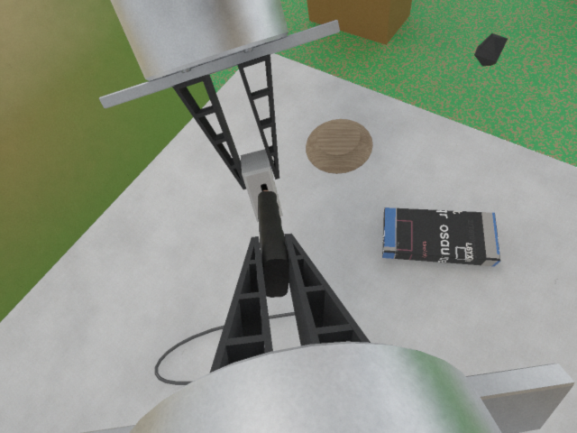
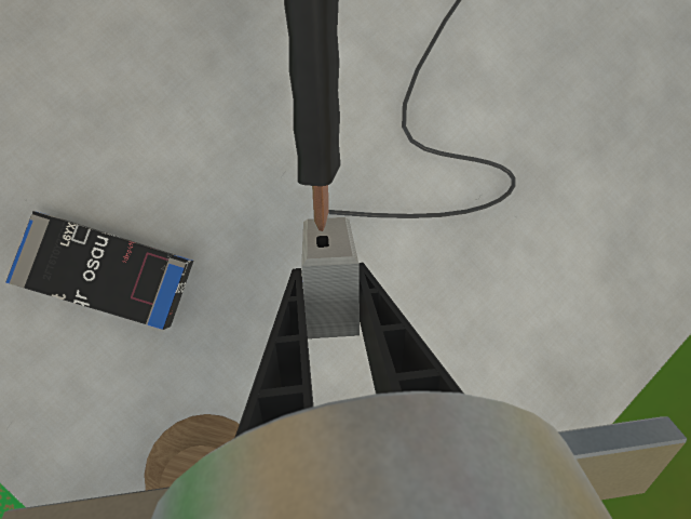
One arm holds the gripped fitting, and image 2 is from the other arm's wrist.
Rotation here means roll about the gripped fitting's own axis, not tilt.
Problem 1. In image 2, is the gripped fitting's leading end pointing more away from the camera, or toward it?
away

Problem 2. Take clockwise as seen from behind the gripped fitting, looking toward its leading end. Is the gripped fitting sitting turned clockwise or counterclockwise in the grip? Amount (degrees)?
clockwise, 3.5°

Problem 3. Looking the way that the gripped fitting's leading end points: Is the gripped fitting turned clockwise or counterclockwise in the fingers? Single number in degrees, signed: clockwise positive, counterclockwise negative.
3.5
